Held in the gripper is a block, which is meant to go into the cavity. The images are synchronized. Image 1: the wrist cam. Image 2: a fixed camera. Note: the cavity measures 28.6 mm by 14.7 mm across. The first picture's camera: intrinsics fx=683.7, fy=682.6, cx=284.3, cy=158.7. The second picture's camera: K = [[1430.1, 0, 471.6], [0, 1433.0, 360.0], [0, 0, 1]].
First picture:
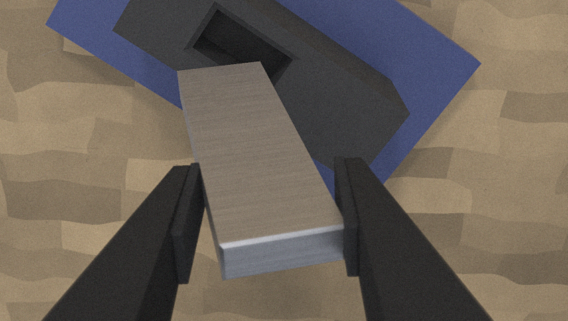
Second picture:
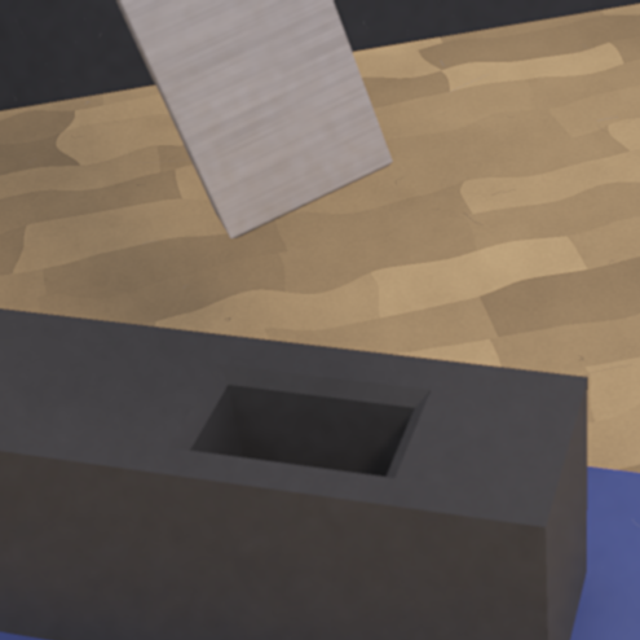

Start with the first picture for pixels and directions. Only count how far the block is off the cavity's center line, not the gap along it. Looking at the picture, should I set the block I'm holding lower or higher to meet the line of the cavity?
lower
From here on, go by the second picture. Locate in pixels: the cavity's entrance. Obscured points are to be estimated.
(302, 418)
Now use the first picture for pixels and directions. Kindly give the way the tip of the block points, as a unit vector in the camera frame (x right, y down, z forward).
[-0.22, -0.49, 0.84]
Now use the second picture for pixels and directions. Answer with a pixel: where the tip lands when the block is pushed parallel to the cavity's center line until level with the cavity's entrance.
(337, 423)
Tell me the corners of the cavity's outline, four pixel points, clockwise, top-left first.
(226, 374), (413, 397), (384, 466), (187, 439)
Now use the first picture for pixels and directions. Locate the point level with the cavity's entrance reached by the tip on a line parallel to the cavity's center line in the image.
(228, 45)
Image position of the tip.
(219, 78)
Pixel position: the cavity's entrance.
(242, 55)
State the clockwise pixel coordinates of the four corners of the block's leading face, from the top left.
(179, 72), (257, 62), (258, 85), (182, 95)
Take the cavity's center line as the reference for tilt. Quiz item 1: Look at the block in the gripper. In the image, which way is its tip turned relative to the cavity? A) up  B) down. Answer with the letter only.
A
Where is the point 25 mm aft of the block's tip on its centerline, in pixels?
(235, 120)
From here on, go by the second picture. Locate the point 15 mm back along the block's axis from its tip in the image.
(260, 85)
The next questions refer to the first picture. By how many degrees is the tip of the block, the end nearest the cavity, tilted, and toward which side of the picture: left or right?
12° to the left
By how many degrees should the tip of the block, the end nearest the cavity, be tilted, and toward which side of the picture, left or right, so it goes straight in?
12° to the right
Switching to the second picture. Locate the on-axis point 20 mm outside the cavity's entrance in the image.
(283, 303)
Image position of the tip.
(305, 192)
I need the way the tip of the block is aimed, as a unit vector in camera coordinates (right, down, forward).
[0.29, 0.77, 0.56]
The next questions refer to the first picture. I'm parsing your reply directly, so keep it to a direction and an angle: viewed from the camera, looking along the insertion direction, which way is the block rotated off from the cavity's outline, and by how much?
counterclockwise 37°
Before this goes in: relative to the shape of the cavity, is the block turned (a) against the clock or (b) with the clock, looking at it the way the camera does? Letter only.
a
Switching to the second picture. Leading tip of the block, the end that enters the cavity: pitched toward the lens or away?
Toward the lens
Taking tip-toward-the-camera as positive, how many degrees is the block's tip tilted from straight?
5 degrees
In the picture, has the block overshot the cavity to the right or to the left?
It has overshot to the right.
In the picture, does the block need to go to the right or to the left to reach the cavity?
It needs to go to the left.
